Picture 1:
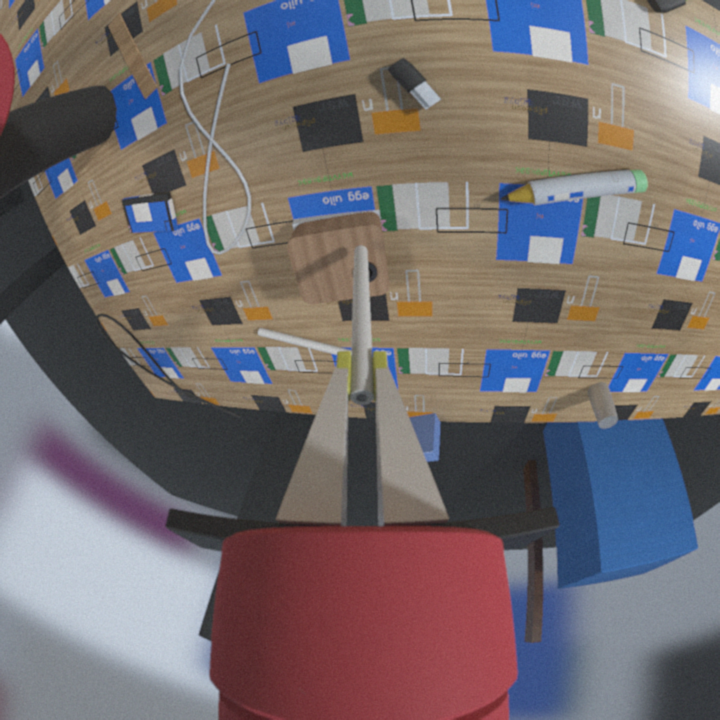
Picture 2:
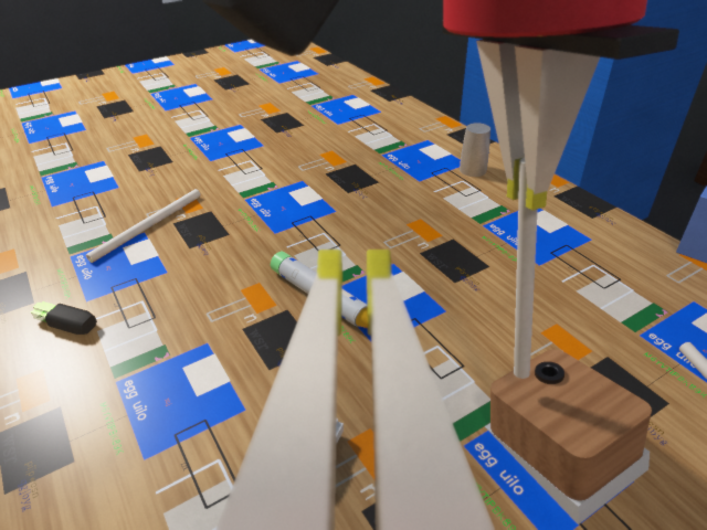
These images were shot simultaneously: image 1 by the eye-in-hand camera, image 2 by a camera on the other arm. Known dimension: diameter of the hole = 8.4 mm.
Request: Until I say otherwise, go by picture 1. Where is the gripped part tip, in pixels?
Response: [360, 251]

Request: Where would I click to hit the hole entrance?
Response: [366, 273]

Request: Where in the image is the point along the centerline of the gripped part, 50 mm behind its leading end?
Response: [361, 292]

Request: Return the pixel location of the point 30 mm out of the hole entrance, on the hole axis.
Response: [367, 296]

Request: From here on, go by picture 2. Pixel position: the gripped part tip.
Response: [521, 373]

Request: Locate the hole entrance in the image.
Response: [549, 370]

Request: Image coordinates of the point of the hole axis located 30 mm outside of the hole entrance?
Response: [552, 327]

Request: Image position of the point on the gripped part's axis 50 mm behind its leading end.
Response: [524, 293]

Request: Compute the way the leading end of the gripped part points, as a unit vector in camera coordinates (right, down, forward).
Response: [0.12, 0.86, 0.50]

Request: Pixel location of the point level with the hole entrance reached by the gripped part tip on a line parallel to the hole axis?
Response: [521, 388]

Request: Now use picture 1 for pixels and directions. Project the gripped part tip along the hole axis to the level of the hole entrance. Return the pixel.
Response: [360, 244]

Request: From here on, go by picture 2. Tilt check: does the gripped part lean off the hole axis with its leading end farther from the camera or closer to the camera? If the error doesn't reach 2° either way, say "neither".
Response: neither

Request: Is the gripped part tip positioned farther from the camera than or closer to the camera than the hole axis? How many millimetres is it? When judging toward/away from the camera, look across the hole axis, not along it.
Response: closer, 16.9 mm

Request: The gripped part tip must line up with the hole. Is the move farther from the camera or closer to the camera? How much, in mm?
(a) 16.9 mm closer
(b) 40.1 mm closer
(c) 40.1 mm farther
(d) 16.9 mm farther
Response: d

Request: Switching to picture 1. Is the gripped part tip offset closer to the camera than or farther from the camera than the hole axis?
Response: closer

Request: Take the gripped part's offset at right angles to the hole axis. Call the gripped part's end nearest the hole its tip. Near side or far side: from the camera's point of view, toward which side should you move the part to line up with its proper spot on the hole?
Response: Far side
